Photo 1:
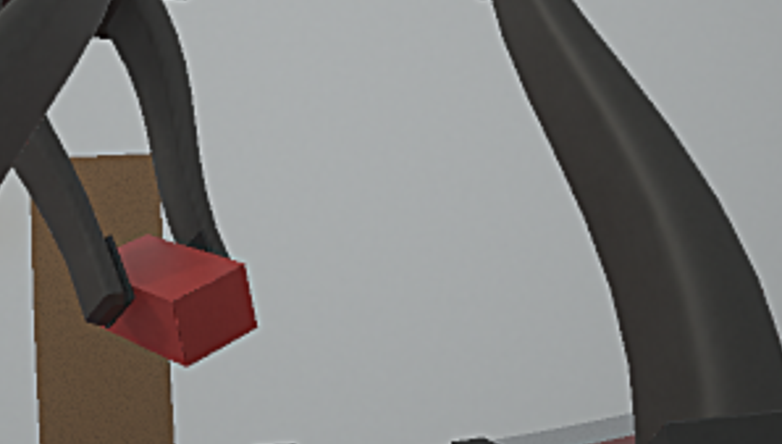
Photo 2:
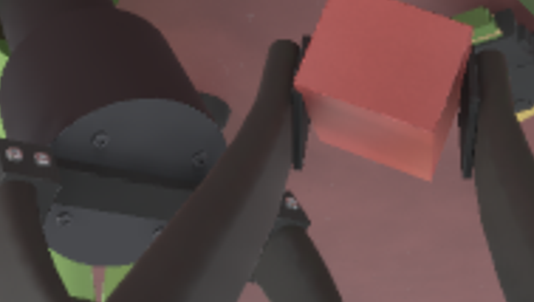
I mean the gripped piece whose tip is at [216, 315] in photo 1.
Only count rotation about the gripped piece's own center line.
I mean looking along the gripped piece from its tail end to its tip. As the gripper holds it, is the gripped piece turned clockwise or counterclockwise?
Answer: Clockwise

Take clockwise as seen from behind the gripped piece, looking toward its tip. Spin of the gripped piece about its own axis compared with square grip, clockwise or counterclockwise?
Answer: Clockwise

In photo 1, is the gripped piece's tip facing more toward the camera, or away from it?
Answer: Toward
